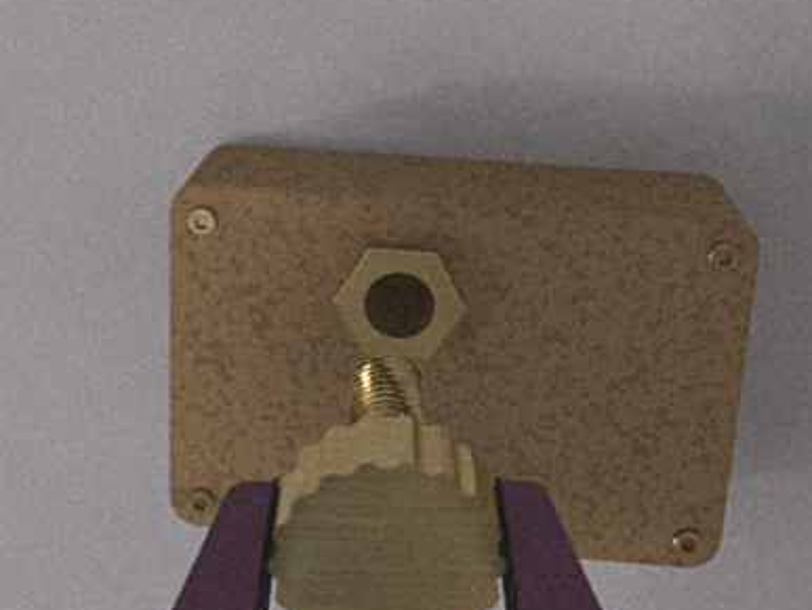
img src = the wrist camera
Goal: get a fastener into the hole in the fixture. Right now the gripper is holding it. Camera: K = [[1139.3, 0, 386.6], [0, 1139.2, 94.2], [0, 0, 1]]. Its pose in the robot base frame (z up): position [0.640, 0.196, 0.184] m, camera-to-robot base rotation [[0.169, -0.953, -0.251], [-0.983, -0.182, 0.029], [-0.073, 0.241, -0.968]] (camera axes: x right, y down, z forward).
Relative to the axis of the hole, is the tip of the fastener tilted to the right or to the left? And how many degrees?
4 degrees left
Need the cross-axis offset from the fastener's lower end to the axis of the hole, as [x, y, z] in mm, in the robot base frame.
[1.5, 0.0, 0.0]
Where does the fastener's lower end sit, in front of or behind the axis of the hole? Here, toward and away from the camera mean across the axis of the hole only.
Behind
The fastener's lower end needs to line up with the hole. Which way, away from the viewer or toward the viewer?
Toward
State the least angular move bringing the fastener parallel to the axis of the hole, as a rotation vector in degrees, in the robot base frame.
[-4, 0, 0]
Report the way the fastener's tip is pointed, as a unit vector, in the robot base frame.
[-0.01, 0.07, -1.00]
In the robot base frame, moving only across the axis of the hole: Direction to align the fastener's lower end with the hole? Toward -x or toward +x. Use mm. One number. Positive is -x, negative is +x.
-1.5
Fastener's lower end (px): (387, 386)
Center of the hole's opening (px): (399, 305)
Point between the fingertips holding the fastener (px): (387, 496)
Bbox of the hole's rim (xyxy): [364, 272, 435, 338]
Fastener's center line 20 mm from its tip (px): (387, 471)
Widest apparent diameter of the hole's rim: 72 px
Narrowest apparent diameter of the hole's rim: 66 px
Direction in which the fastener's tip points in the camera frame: [0.00, -0.25, 0.97]
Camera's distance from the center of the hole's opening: 17.4 cm
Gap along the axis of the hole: 21.9 mm
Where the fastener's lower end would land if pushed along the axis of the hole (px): (397, 314)
